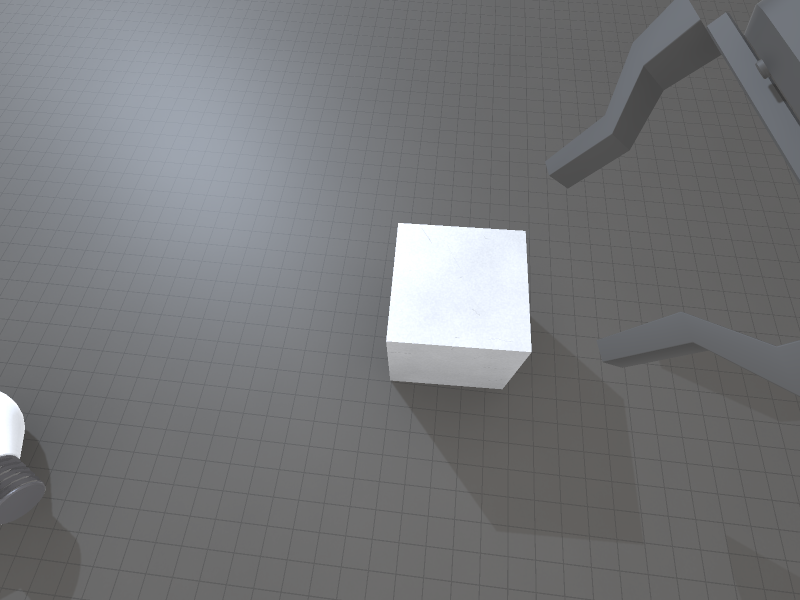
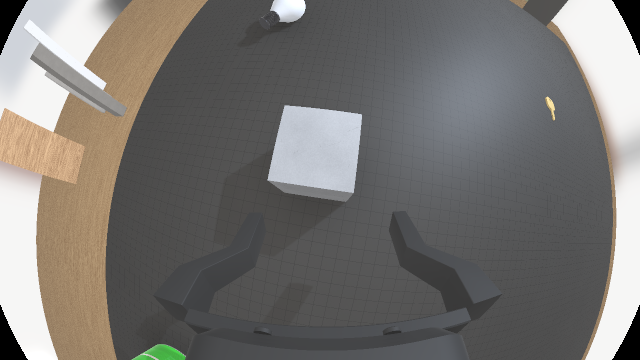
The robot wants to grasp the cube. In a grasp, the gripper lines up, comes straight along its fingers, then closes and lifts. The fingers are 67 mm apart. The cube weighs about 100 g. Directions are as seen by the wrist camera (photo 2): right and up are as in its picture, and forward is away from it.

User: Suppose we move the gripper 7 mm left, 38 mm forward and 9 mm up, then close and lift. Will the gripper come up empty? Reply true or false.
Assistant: true

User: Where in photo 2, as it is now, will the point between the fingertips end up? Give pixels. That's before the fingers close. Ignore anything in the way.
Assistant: [315, 199]

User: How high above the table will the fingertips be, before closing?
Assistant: 17 mm

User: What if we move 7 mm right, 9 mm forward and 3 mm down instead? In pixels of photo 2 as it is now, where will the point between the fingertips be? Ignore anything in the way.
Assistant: [339, 224]
